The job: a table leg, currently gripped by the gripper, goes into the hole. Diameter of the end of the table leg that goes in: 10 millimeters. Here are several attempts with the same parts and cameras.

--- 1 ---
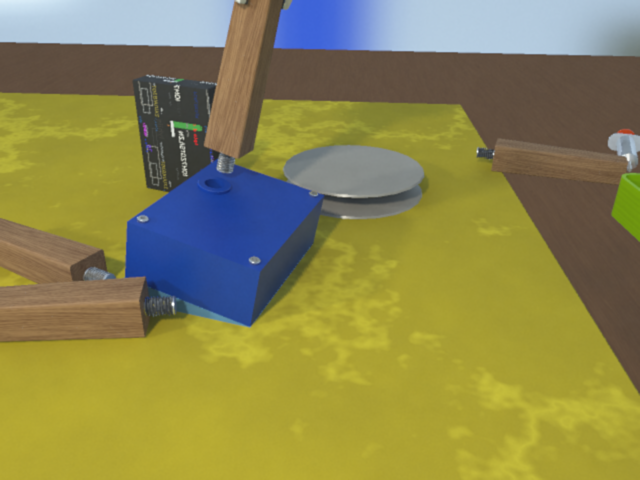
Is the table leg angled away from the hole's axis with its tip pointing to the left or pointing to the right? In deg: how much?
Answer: 4° left
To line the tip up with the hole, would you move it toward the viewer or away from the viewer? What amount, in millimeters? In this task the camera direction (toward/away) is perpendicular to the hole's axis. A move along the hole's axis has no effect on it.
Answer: 13.6 mm toward
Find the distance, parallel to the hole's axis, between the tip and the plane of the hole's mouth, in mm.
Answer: 2.9 mm

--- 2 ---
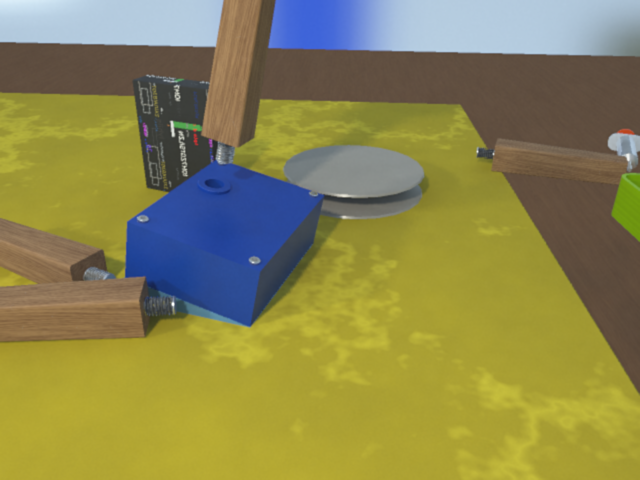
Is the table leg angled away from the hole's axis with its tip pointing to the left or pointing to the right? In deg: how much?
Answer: 2° left
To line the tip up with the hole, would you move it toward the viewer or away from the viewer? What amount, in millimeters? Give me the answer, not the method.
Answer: 1.5 mm away
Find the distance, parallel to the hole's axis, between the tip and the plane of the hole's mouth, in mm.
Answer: 16.2 mm

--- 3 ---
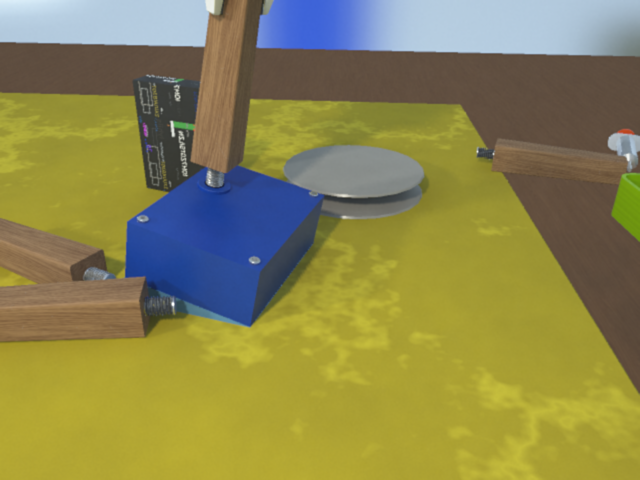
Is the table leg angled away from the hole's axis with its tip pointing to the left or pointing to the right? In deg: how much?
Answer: 0°
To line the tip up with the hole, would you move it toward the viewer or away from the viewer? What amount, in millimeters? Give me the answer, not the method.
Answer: 0.0 mm
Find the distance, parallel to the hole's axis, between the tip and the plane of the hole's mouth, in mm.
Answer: 0.2 mm

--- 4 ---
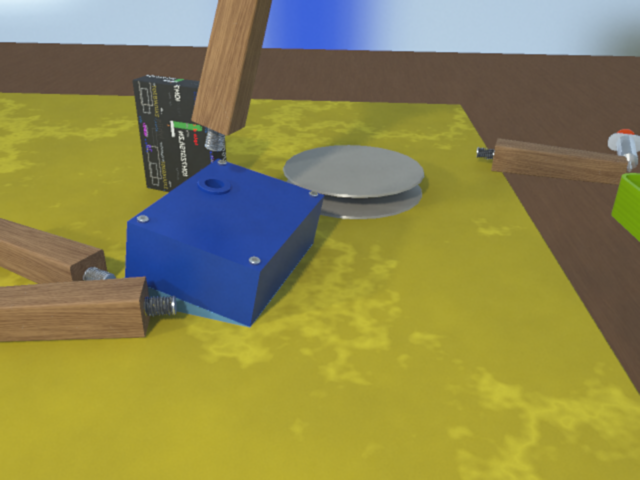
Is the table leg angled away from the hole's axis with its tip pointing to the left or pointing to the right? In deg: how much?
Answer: 5° left
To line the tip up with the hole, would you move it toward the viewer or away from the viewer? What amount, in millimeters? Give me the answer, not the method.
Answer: 0.2 mm away
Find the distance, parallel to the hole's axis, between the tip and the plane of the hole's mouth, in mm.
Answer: 22.4 mm

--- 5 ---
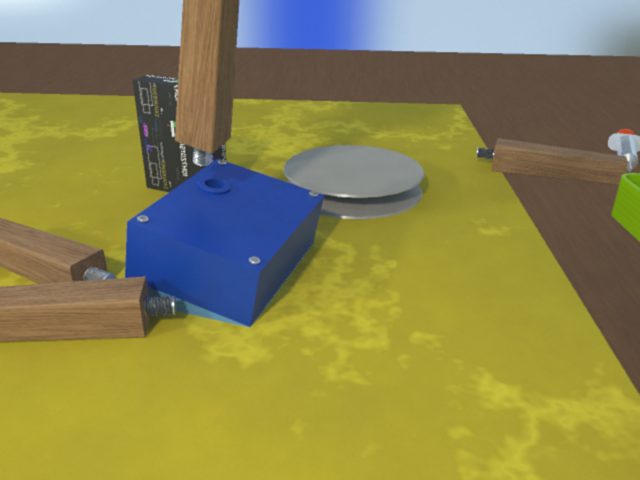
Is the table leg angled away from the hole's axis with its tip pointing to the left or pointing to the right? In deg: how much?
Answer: 2° right
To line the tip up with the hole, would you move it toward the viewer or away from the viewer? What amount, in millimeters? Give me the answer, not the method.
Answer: 6.9 mm away
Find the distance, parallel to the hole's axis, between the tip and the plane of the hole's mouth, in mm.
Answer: 16.0 mm
